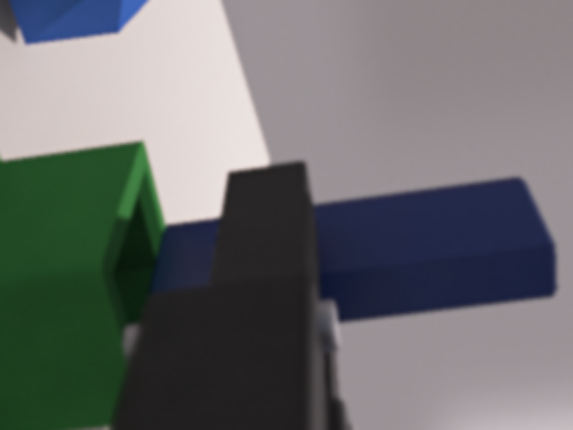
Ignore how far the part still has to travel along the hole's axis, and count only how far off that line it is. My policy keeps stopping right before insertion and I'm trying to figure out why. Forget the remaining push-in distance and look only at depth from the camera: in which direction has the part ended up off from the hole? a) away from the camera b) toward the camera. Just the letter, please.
a

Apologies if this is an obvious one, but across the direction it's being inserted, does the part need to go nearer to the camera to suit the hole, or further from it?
nearer

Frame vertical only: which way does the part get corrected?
Toward the top

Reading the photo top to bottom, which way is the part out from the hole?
Toward the bottom
